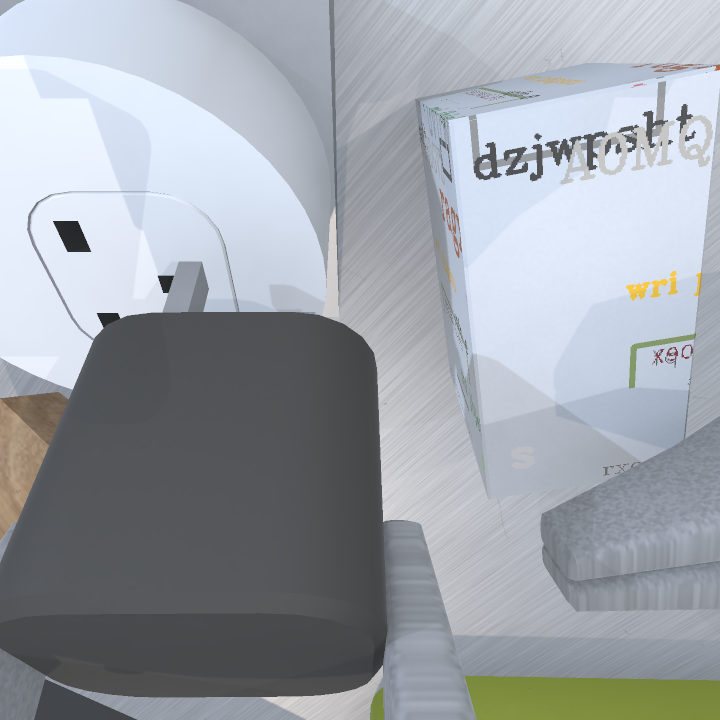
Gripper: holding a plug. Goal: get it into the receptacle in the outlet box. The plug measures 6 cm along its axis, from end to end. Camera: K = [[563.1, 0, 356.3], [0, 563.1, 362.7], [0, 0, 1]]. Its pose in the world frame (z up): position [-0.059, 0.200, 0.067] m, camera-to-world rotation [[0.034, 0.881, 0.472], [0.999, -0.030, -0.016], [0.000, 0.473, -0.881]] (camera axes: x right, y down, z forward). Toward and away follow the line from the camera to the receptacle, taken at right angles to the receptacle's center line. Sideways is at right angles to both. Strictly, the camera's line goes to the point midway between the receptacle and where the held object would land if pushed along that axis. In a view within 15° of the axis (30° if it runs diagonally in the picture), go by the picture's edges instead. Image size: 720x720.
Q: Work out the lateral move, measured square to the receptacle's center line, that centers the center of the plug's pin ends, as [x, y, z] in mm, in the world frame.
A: [-4.6, -21.8, 1.4]

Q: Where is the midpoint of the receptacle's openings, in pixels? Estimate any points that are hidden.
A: (143, 284)

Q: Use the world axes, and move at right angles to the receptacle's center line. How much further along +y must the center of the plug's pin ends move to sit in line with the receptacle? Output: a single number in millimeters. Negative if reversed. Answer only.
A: -21.8

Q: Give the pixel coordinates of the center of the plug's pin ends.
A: (256, 318)

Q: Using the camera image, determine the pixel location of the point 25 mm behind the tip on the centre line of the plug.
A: (239, 424)

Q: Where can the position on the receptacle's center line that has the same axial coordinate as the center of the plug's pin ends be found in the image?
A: (136, 302)

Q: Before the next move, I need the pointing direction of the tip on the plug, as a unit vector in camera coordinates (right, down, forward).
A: [-0.01, -0.75, 0.66]

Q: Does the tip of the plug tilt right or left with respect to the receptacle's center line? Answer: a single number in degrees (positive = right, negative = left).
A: 0

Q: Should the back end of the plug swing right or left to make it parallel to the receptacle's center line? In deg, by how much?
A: 0°

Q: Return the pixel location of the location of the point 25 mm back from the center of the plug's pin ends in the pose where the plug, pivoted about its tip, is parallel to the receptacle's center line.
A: (238, 424)

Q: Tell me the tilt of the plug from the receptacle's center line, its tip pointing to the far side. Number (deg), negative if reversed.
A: 0

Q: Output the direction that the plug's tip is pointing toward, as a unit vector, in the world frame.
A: [-0.35, 0.01, -0.94]

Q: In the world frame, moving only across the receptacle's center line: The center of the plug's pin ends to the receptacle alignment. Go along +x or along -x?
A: -x

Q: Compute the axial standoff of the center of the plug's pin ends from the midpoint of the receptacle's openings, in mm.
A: 5.2

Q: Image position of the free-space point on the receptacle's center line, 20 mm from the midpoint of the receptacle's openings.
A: (113, 361)
